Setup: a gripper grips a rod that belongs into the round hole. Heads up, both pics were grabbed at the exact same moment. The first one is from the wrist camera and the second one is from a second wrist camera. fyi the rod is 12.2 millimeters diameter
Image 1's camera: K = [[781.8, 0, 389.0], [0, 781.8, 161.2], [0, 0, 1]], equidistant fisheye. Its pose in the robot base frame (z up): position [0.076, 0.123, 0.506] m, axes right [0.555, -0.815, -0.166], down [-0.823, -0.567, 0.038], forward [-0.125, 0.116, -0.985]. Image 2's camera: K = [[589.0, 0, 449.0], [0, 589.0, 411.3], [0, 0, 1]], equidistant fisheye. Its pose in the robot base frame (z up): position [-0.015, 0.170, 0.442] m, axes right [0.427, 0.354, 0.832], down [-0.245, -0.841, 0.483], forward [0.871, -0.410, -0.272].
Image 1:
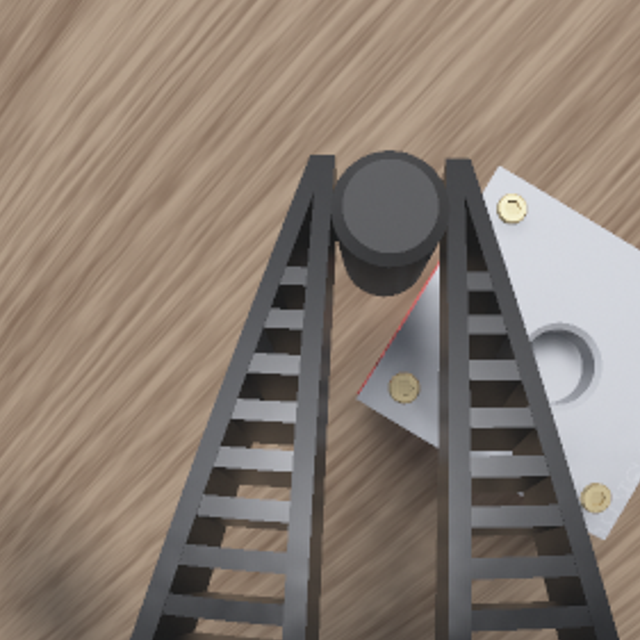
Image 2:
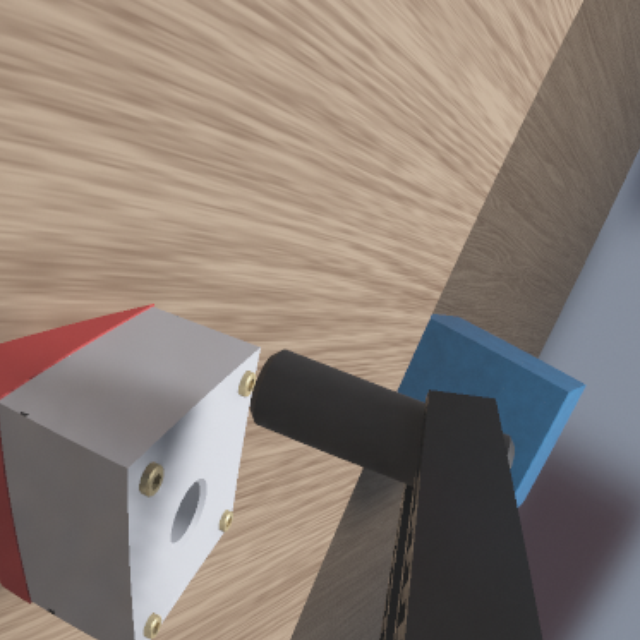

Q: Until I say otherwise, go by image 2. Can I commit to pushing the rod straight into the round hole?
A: Not yet. Shift the rod 25 mm down in the image and 22 mm away from the camera. Then push it straight in.
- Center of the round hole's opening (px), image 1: [559, 367]
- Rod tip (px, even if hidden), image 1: [384, 256]
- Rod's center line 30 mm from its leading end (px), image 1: [388, 220]
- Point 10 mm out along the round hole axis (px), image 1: [574, 366]
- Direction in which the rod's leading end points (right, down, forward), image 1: [-0.02, 0.25, 0.97]
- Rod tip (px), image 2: [264, 384]
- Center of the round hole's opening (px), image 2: [189, 514]
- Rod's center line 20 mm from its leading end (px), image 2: [386, 432]
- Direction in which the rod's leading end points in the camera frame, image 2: [-0.93, -0.36, -0.04]
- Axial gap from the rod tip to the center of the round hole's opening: 11 mm
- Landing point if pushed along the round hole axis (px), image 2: [204, 360]
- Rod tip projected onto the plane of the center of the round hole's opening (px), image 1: [383, 265]
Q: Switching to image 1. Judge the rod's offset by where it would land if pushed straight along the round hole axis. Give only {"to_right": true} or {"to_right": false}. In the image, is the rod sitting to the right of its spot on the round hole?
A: {"to_right": false}
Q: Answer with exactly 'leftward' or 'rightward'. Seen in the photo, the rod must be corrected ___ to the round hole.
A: rightward
